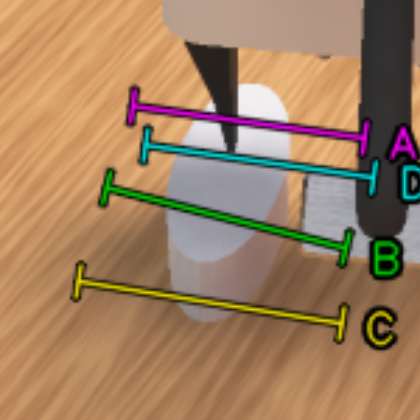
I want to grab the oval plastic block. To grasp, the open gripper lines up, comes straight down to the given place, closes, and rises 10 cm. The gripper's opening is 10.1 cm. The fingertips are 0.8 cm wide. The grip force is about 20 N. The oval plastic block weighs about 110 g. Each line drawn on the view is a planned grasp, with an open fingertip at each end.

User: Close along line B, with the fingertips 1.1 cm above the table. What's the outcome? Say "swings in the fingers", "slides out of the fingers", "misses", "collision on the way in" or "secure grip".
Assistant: secure grip
